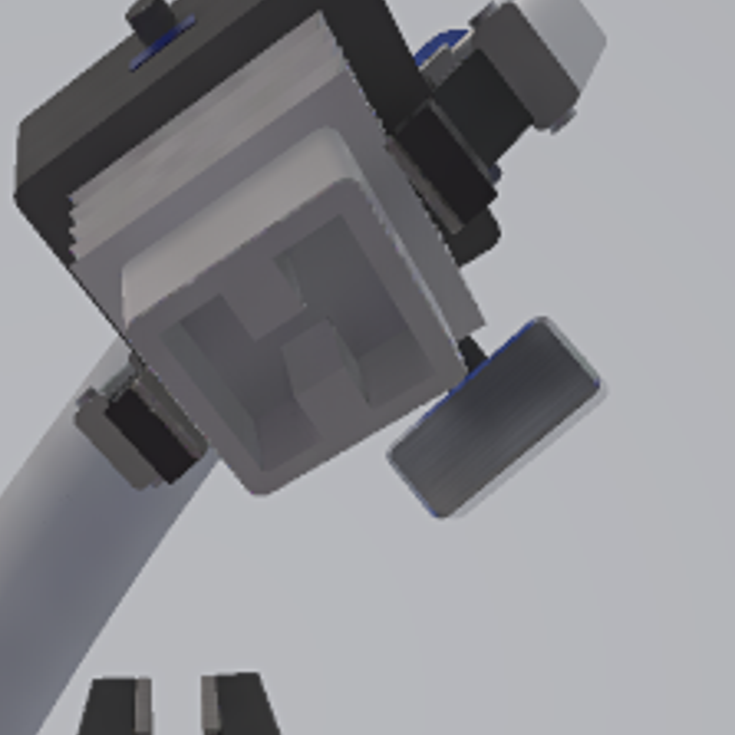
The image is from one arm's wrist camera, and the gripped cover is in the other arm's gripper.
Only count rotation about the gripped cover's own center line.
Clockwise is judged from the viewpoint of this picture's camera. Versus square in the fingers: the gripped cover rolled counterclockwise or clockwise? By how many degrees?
Clockwise, 9°
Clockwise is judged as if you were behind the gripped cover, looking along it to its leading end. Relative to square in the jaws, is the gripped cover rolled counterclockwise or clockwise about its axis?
Counterclockwise
